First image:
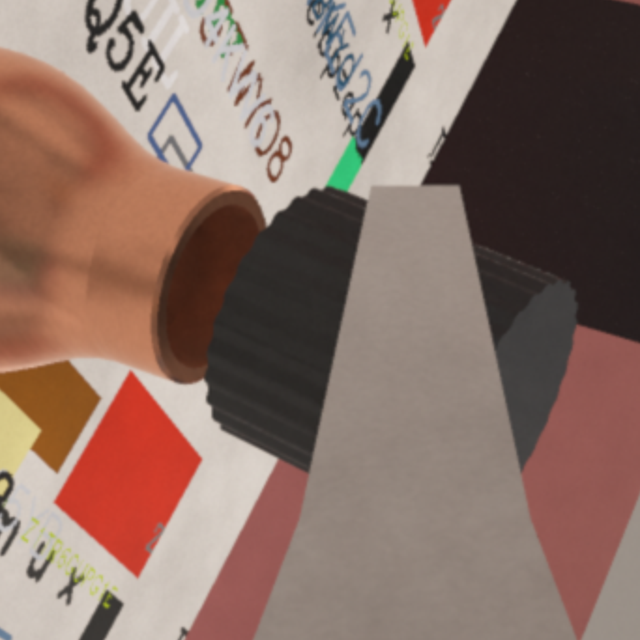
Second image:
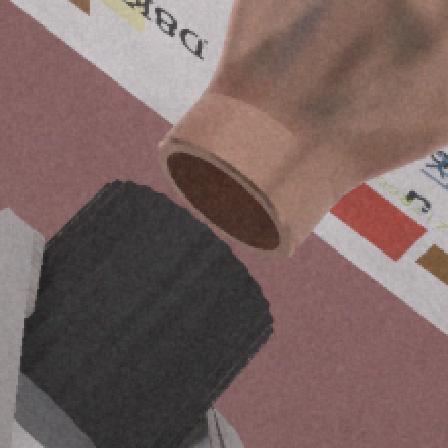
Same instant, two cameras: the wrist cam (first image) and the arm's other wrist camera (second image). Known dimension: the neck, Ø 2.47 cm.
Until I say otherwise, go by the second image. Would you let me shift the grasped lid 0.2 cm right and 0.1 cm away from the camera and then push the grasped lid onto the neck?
Not yet. That move goes the wrong way. Swing the grasped lid's back end 2.5 degrees right and 5.4 degrees away from the camera, pivoting on its leading end. Move the grasped lid 0.2 cm left and 0.1 cm away from the camera. Then slide it straight on.
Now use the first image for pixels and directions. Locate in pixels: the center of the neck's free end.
(216, 287)
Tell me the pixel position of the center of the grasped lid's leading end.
(287, 312)
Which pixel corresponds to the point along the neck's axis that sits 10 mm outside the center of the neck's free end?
(288, 310)
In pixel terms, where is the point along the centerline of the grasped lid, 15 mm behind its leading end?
(399, 363)
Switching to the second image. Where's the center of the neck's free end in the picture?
(222, 202)
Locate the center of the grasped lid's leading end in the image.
(183, 263)
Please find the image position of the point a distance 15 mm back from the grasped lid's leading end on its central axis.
(112, 340)
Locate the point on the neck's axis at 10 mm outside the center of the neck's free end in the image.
(178, 253)
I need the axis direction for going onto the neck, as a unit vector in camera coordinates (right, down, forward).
[0.65, -0.71, 0.27]
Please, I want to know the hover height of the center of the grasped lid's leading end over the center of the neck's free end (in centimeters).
1.1
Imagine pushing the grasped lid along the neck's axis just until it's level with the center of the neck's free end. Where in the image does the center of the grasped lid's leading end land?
(232, 206)
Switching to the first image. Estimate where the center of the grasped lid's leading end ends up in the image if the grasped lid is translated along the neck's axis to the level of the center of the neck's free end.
(207, 287)
